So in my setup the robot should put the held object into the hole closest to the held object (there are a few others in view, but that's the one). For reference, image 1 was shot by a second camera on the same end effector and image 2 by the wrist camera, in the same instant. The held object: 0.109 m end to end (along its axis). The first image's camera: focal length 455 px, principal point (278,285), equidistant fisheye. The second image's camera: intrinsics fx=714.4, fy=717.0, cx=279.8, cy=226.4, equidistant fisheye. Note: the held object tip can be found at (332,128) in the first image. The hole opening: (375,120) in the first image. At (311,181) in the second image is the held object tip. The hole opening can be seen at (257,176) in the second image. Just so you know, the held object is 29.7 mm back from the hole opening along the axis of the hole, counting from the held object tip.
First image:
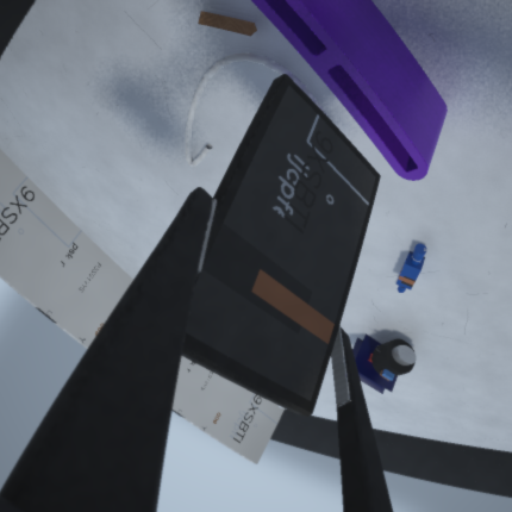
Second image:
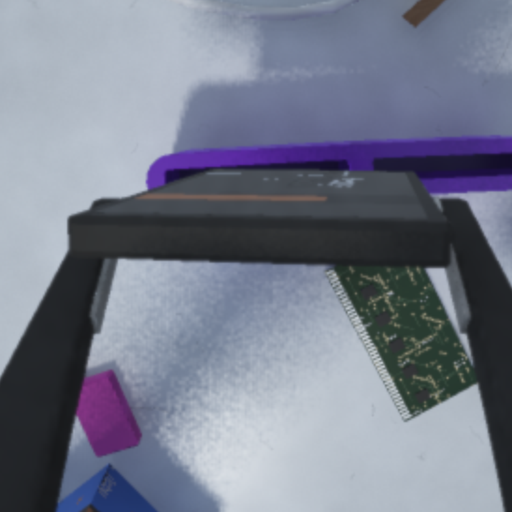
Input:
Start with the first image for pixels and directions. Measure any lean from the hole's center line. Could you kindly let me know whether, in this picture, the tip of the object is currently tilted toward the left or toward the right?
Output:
The tip is tilted toward the left.
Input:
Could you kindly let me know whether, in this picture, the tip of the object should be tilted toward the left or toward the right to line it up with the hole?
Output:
The tip should be tilted toward the right.
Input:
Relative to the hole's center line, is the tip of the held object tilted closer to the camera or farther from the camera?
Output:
Closer
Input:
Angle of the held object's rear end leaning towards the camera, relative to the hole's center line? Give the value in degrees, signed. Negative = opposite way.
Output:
-4
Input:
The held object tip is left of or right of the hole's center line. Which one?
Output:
Left
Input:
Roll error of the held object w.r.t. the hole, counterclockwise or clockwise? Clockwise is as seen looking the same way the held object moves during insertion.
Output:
Clockwise
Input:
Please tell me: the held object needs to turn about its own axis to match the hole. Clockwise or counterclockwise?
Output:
Counterclockwise
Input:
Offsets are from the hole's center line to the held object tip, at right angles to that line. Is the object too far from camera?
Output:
No
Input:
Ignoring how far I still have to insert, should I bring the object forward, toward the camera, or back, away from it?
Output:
I should bring it back.
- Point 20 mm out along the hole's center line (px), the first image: (362,145)
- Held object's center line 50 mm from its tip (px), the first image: (296,224)
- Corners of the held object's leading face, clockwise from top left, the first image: (277,79), (286,74), (378,173), (369,175)
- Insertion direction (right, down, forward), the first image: [0.42, -0.78, 0.46]
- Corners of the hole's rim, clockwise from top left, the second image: (164,169), (348,159), (349,182), (166,192)
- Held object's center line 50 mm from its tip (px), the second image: (293,199)
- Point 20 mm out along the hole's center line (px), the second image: (255,179)
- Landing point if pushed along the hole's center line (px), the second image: (307,175)
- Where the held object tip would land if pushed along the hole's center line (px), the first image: (354,91)
